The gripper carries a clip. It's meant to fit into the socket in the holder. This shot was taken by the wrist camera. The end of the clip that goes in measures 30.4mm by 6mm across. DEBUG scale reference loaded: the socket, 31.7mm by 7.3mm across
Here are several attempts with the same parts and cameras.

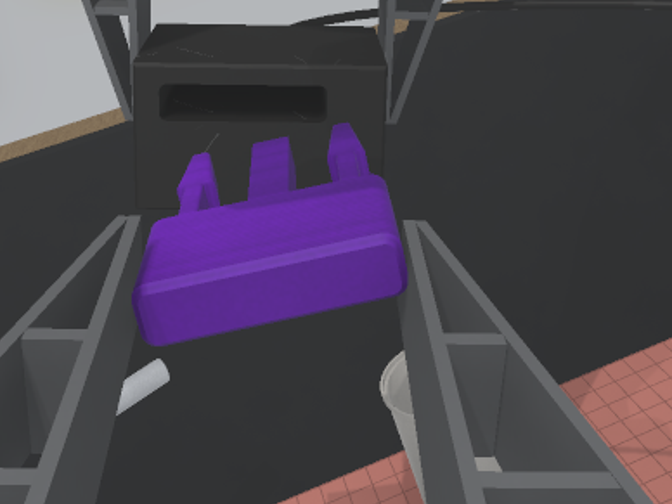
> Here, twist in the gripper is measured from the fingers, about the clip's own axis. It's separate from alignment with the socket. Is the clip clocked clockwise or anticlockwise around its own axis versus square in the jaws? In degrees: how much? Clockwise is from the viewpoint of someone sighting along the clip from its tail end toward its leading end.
Anticlockwise, 14°
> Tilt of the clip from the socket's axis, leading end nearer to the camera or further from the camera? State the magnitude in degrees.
Nearer, 1°
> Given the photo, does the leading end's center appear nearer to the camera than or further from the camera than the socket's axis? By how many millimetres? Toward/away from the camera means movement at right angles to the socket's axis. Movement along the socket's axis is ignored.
Further, 2.4 mm
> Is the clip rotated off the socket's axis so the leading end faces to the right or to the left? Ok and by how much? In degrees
Left, 1°

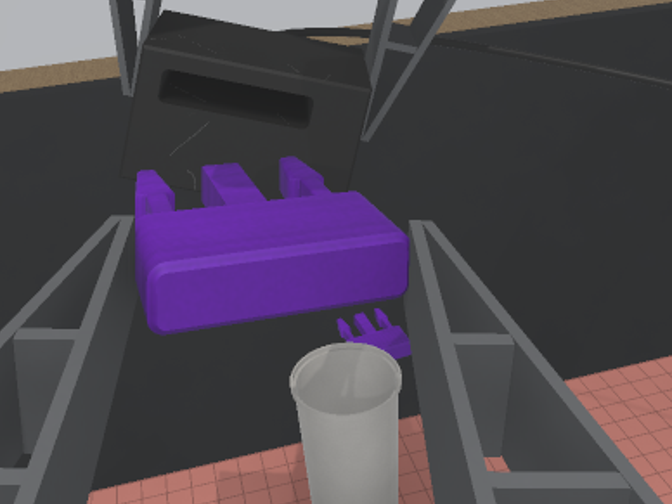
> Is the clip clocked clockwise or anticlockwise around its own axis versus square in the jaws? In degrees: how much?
Anticlockwise, 1°
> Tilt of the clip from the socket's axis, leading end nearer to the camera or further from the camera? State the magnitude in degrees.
Further, 10°
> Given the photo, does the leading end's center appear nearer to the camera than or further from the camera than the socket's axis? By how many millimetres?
Further, 2.6 mm
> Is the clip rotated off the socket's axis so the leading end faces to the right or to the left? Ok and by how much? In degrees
Left, 16°

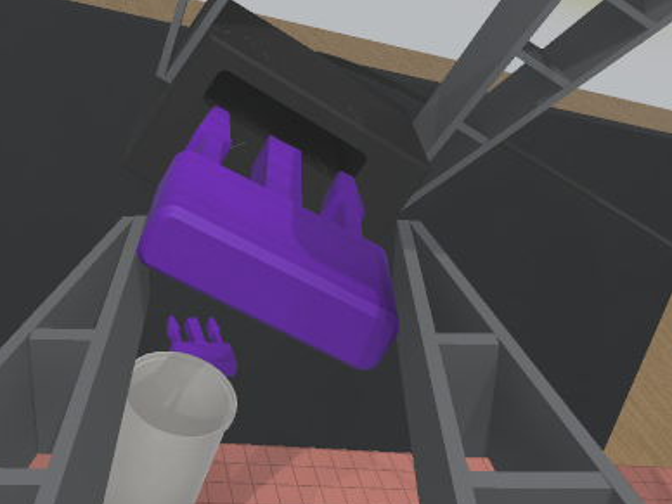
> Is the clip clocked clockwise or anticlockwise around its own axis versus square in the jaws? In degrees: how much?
Clockwise, 28°
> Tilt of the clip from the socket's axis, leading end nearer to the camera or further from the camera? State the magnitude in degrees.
Further, 2°
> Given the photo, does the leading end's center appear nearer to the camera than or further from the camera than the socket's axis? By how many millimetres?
Further, 1.7 mm
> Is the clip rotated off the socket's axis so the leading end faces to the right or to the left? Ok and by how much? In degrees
Right, 2°

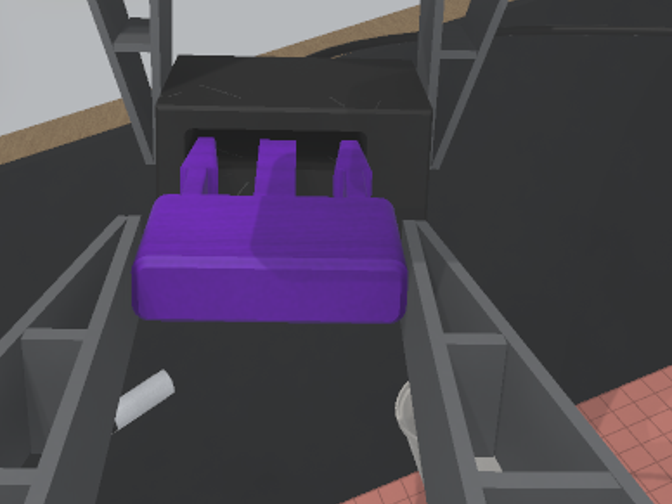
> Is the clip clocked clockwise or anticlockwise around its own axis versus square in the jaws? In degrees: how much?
0°
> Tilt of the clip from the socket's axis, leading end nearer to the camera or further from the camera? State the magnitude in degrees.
0°
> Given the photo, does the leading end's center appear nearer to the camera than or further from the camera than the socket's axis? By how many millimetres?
Nearer, 0.2 mm
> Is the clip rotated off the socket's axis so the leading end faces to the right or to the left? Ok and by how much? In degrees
0°

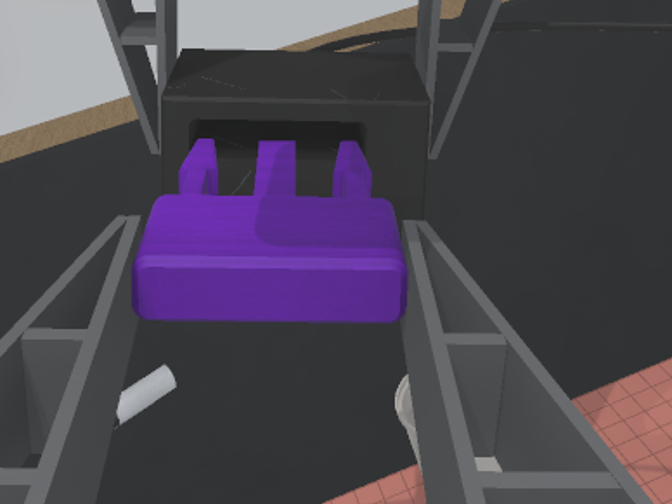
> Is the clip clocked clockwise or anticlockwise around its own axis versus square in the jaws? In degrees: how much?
0°
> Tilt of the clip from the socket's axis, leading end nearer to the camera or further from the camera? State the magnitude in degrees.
0°
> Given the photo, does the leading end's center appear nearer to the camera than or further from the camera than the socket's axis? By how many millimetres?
0.0 mm
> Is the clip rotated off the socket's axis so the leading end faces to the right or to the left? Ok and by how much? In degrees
0°

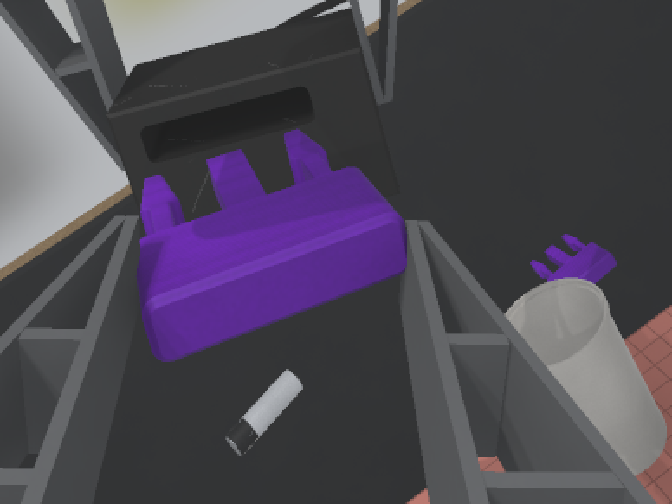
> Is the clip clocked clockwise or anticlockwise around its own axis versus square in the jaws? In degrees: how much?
Anticlockwise, 15°
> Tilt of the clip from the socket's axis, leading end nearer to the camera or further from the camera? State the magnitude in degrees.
Further, 6°
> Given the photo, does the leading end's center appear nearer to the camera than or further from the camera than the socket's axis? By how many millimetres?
Further, 3.1 mm
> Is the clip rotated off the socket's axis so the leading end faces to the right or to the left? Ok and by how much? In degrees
Left, 14°
